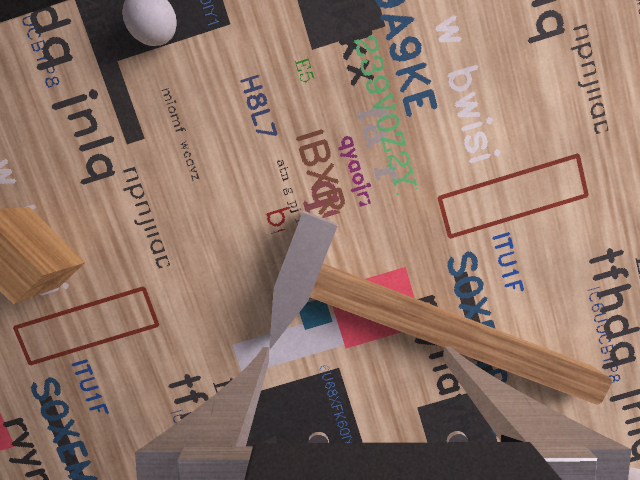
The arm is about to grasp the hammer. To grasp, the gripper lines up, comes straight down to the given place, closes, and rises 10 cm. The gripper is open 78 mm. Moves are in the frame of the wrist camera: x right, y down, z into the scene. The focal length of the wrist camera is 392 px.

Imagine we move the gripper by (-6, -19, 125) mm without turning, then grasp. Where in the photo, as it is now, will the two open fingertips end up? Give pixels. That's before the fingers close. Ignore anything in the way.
(282, 282) and (384, 281)

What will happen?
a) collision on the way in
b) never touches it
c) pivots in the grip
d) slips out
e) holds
a
